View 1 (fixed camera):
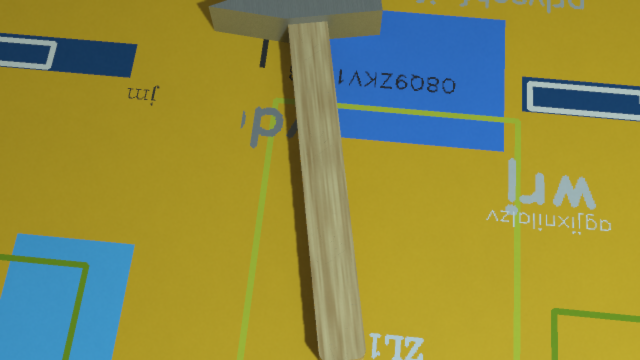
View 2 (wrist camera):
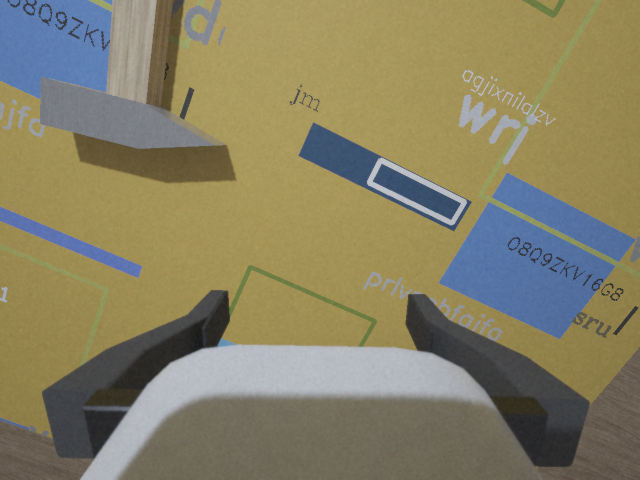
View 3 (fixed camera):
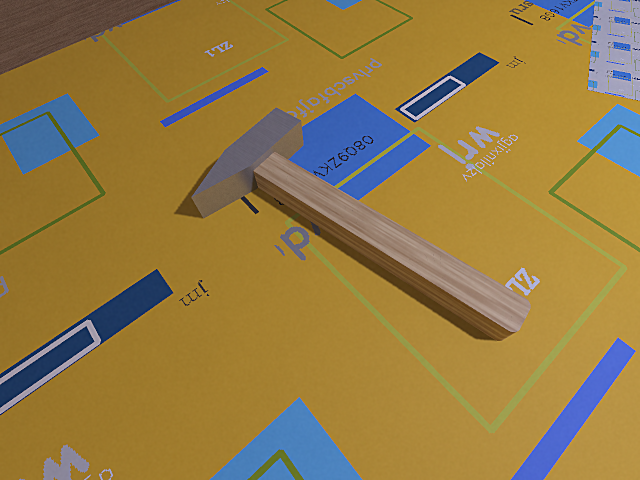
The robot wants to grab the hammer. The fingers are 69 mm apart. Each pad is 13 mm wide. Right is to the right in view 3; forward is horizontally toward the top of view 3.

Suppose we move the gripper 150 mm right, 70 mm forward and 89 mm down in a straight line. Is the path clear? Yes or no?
Yes
